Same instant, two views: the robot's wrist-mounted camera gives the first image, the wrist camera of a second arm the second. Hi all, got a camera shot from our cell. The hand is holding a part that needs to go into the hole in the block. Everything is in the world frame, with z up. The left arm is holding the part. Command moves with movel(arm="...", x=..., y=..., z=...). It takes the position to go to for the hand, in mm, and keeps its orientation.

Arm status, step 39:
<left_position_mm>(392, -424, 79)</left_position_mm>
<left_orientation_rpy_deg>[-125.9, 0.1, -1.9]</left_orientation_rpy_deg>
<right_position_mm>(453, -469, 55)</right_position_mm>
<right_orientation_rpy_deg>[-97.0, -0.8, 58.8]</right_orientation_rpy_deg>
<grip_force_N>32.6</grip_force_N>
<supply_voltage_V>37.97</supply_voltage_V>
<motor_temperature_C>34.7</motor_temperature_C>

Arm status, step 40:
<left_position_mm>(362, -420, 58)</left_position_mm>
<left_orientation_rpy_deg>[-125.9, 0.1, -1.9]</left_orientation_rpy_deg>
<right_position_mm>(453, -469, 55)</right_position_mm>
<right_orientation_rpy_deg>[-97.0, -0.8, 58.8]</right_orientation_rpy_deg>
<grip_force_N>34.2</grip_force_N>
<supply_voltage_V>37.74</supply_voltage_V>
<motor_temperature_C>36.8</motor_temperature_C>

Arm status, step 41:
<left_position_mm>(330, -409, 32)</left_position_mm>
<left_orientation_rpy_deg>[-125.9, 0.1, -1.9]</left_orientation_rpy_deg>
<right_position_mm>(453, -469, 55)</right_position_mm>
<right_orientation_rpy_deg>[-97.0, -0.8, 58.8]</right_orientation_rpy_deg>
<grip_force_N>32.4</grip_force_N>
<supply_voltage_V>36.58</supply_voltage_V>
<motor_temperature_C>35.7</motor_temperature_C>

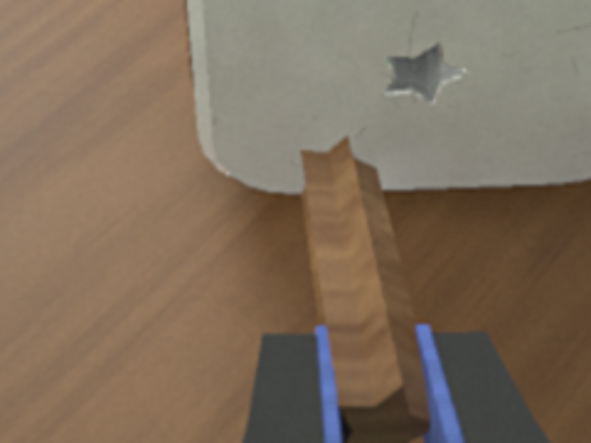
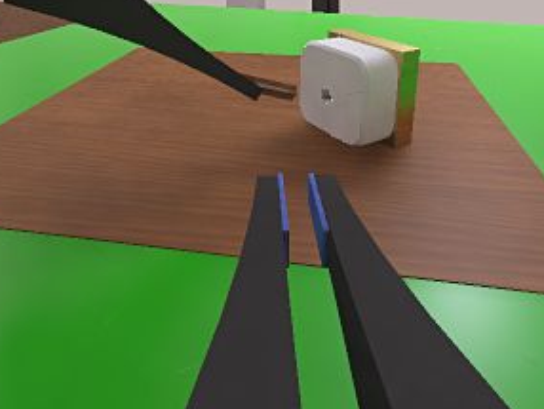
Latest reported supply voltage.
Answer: 36.58 V
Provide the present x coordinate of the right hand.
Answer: 453
